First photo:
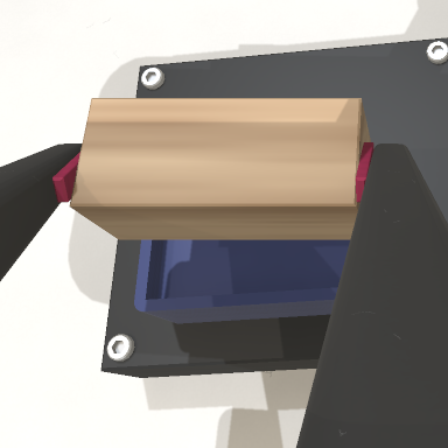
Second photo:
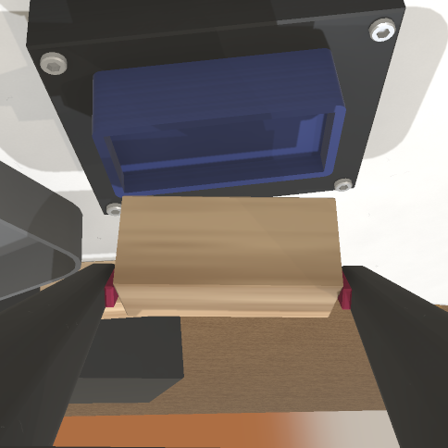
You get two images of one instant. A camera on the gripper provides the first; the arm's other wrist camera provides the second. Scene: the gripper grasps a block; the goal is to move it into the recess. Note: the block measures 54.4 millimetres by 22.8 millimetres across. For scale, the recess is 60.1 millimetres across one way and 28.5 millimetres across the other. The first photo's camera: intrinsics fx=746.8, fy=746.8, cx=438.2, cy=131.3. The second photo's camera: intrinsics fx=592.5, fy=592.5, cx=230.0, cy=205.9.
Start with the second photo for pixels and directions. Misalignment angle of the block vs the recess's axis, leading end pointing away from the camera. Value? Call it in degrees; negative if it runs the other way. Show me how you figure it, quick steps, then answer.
Leading end at [228, 216]
20 mm back along its center line: [228, 285]
If it were straight, that would be at [236, 284]
The difference has a component of 0.2 px away from the camera
At about 1.46 px/mm, that's 0.2 / 1.46 = 0.1 mm
Its tail end leans asin(0.1 / 20) = 0° that way
Final answer: 0

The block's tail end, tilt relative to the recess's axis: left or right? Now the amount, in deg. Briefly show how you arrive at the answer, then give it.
Leading end at [228, 216]
20 mm back along its center line: [228, 285]
If it were straight, that would be at [236, 284]
The difference has a component of 8.7 px left
At about 3.9 px/mm, that's 8.7 / 3.9 = 2.2 mm
Its tail end leans asin(2.2 / 20) = 6° that way, so its leading end points right
Final answer: left, 6 degrees

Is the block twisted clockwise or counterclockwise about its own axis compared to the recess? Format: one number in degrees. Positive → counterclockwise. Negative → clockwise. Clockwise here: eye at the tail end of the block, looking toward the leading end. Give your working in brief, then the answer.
Across its leading end, its midline runs from [130, 215] to [326, 217]
Matched to the recess, that would run from [131, 217] to [327, 215]
So it's rolled about 2° clockwise
Final answer: -2

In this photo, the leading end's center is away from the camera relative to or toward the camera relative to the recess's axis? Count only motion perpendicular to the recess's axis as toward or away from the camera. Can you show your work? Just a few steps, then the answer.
The second photo: leading end at [228, 216], recess at [222, 155]
The first photo: leading end at [248, 190], recess at [270, 233]
Let g be the gap along the axis, d the offset away from the second photo's camera, and s the offset to the right in the second photo
s ≈ -0.2 mm
In the second photo it looks 16.6 mm out along the axis: 0.83 g + 0.56 d = 16.6
In the first photo it looks -4.1 mm across the axis (down is positive): -0.75 d + 0.66 s = -4.1
Solving: g = 16.4 mm, d = 5.3 mm
Final answer: away
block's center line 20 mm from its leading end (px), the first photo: [225, 158]
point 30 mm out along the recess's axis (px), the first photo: [224, 195]
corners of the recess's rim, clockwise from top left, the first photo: [157, 186], [391, 168], [393, 283], [145, 299]
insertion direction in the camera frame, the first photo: [0.11, 0.38, 0.92]
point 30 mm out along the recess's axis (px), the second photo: [233, 253]
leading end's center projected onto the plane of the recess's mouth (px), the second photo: [223, 166]
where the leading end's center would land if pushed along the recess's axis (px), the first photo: [271, 211]
